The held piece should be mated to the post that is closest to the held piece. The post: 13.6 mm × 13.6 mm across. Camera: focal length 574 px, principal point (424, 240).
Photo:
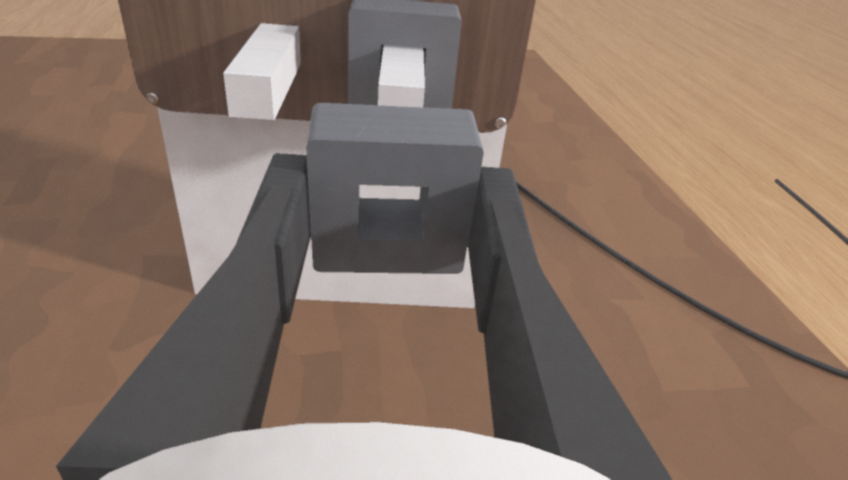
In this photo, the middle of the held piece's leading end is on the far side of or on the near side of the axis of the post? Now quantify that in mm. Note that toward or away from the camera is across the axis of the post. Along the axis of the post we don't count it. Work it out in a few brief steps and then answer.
Leading end at (390, 173), post at (400, 107)
Gap along the axis ≈ 36.4 mm
Pushed straight on, it lands at (394, 114)
Its miss has a component of 6.8 px to the far side
Scale that way ≈ 3.09 px/mm
Offset = 6.8 / 3.09 = 2.2 mm
Final answer: far side, 2.2 mm
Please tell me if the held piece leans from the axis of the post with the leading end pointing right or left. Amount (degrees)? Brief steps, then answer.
Leading end at (390, 173)
10 mm back along its center line: (391, 196)
If it were straight, that would be at (389, 194)
The difference has a component of 2.5 px right
At about 4.17 px/mm, that's 2.5 / 4.17 = 0.6 mm
Its tail end leans asin(0.6 / 10) = 3° that way, so its leading end points left
Final answer: left, 3 degrees
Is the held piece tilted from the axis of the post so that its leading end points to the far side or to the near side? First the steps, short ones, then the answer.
If it were straight, the held piece would be seen about 30° from end-on
It's seen about 34° from end-on
Its tail end leans 34 - 30 = 4° to the far side, so its leading end points to the near side
Final answer: near side
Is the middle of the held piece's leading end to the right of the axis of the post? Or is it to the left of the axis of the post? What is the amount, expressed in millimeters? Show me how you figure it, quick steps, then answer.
Leading end at (390, 173), post at (400, 107)
Gap along the axis ≈ 36.4 mm
Pushed straight on, it lands at (394, 114)
Its miss has a component of 5.4 px left
Scale that way ≈ 3.29 px/mm
Offset = 5.4 / 3.29 = 1.6 mm
Final answer: left, 1.6 mm
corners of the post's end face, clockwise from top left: (378, 84), (424, 87), (421, 129), (377, 126)
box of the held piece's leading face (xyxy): [312, 101, 474, 232]
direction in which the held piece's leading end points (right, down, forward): [-0.07, -0.65, 0.76]
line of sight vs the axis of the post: 23 degrees
